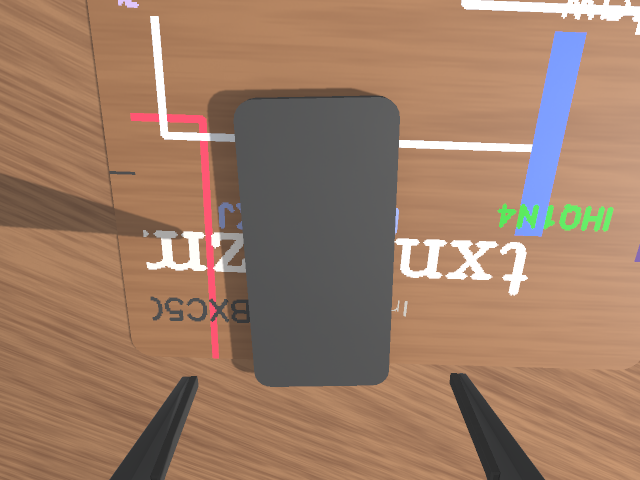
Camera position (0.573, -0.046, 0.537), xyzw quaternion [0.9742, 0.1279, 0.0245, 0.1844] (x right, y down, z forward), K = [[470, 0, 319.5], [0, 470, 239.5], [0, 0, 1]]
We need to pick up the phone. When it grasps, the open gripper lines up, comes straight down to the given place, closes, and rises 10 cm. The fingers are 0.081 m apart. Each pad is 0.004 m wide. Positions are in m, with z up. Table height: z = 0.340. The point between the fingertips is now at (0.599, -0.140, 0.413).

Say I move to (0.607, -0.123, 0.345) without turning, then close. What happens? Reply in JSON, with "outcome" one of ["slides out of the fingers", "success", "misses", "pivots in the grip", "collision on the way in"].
{"outcome": "collision on the way in"}

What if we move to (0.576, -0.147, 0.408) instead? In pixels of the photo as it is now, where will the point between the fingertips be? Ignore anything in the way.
(251, 374)

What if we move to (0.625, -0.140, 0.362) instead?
(380, 315)

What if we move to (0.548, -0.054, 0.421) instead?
(208, 62)

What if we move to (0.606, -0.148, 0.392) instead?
(336, 364)

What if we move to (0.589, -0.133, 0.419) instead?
(298, 368)

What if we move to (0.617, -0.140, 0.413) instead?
(377, 390)

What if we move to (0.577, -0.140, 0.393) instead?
(263, 331)

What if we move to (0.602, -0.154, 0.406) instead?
(320, 401)
